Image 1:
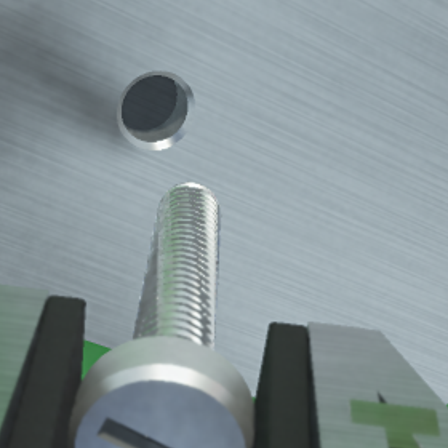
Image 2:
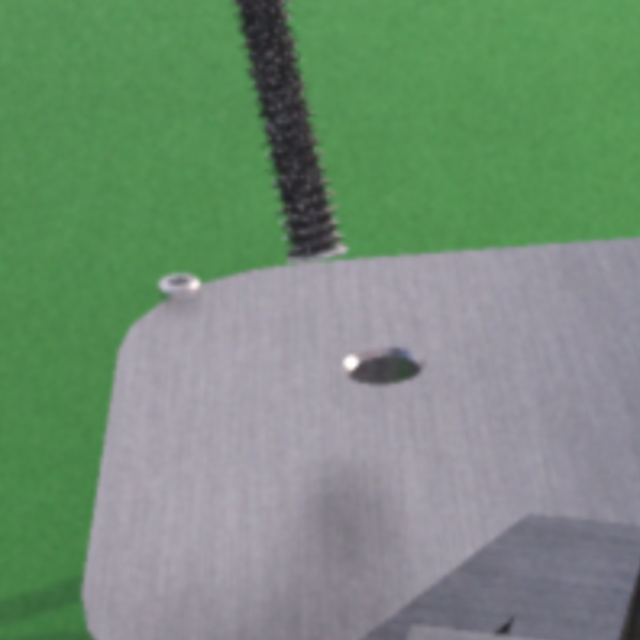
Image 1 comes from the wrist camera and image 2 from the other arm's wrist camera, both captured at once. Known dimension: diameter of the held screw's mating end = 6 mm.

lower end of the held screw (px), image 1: (189, 211)
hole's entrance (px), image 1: (156, 111)
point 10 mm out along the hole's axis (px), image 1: (183, 142)
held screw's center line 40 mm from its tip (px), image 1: (162, 434)
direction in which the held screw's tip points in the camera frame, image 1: [0.09, -0.43, 0.90]
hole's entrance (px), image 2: (384, 366)
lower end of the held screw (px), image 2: (317, 257)
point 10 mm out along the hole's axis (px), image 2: (374, 272)
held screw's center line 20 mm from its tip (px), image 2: (268, 39)
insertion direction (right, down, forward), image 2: [0.00, 0.85, 0.53]
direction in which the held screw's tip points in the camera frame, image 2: [0.17, 0.95, 0.27]
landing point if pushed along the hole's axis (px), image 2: (332, 381)
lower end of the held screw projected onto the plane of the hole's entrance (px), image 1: (154, 164)
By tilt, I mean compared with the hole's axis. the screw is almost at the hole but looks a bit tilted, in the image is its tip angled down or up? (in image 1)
its tip is angled down.
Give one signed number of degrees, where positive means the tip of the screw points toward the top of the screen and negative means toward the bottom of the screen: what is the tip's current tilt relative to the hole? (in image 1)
-2
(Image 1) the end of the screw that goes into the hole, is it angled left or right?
right
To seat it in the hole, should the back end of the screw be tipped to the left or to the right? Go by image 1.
right
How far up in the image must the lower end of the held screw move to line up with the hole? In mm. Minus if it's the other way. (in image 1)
5.7
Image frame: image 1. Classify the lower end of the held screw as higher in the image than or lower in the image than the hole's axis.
lower
